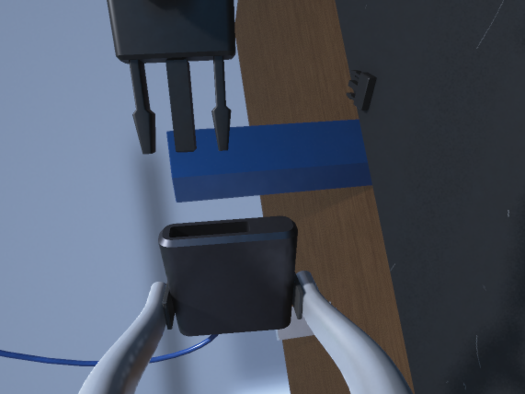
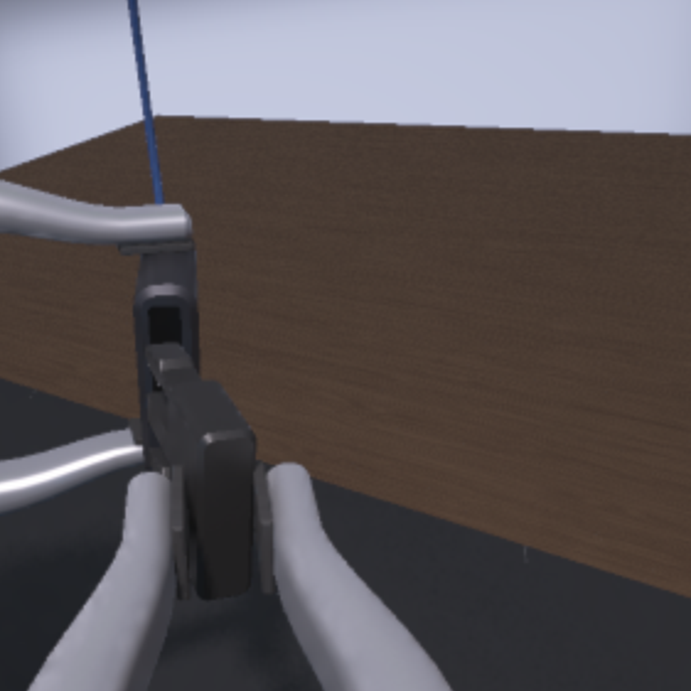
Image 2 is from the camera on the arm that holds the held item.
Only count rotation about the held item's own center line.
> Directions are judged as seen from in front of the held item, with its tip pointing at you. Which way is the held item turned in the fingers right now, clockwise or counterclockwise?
counterclockwise

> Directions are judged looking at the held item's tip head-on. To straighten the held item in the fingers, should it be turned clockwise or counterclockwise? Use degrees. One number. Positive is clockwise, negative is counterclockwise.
+4

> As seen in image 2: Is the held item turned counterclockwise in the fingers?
no
